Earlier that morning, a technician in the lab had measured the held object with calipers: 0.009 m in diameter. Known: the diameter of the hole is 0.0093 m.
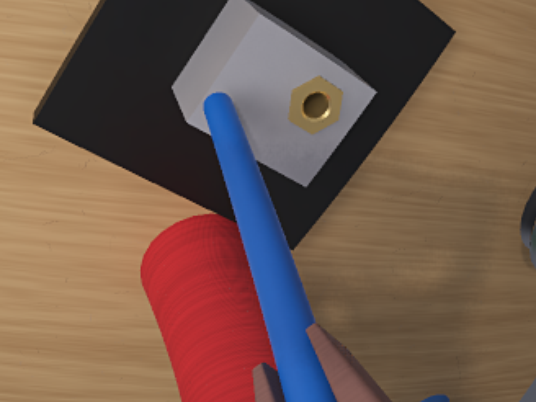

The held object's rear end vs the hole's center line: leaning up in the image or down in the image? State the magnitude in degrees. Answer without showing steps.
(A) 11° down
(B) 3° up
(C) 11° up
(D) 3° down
D

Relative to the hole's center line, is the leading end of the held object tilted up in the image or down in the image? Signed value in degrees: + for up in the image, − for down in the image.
3

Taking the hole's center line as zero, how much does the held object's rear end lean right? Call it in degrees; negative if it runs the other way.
-3

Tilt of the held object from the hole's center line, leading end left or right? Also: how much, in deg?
Right, 3°

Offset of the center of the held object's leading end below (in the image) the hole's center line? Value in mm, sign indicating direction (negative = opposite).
-5.0

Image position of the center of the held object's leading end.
(217, 105)

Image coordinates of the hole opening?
(316, 106)

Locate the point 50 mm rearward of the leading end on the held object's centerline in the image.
(252, 203)

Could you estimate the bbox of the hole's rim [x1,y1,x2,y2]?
[303, 93, 329, 119]

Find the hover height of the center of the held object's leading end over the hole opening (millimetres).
9.8 mm

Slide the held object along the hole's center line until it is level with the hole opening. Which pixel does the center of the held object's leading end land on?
(210, 93)
